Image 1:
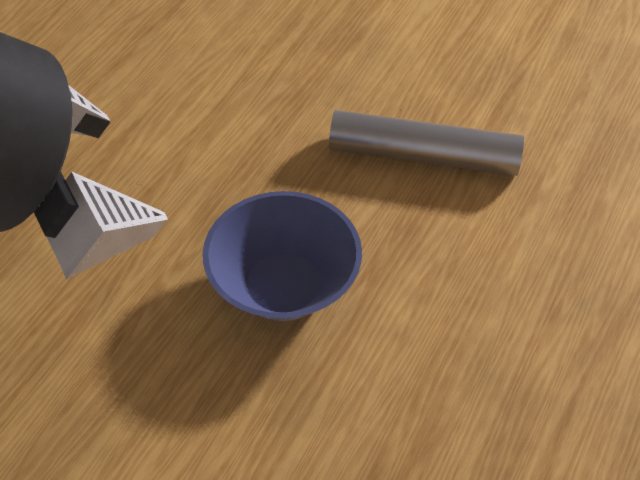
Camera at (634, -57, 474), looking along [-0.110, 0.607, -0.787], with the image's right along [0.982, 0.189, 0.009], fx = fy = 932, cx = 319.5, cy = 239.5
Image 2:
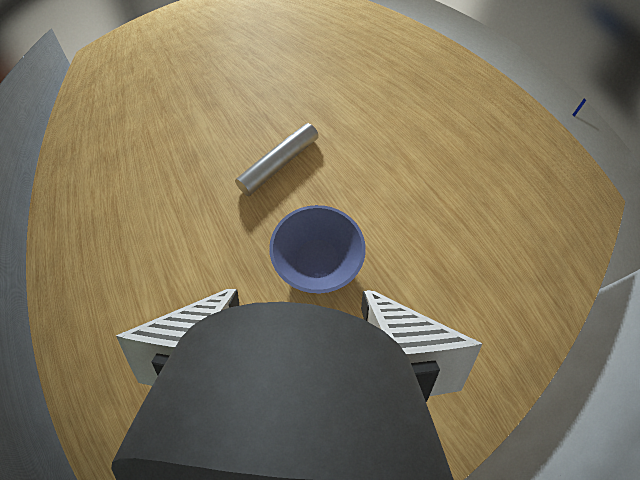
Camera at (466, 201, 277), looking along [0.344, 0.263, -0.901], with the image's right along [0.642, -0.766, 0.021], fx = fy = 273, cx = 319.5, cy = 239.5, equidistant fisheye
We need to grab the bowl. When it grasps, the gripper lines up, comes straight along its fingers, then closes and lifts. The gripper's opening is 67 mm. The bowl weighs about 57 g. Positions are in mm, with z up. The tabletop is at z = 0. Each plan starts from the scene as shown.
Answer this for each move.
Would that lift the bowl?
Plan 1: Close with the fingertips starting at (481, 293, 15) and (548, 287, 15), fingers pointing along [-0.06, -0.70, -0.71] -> No
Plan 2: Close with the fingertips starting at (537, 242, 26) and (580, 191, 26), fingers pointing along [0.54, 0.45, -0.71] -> No
